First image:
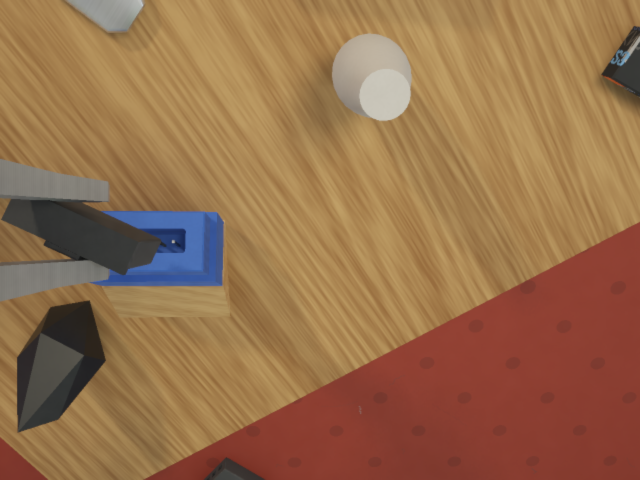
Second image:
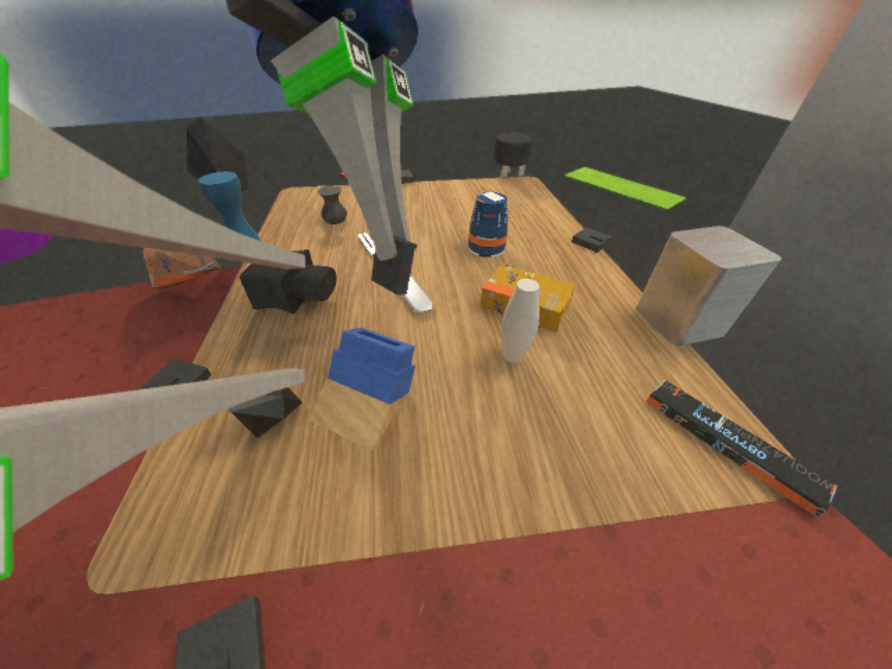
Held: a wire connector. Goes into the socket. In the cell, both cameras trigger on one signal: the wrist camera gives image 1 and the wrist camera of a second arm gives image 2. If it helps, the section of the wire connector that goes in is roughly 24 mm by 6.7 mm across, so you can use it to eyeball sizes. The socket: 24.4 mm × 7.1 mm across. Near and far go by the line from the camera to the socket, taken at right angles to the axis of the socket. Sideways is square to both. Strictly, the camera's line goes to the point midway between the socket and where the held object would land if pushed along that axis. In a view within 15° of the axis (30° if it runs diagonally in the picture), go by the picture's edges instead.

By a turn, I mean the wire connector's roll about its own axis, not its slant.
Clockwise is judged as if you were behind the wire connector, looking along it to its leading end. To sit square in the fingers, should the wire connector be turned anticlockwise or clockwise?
anticlockwise
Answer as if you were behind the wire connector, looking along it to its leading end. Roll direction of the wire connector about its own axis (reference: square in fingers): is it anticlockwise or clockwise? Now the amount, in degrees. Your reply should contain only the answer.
clockwise, 25°
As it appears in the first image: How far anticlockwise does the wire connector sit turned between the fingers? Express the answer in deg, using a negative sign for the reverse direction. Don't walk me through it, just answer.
-25
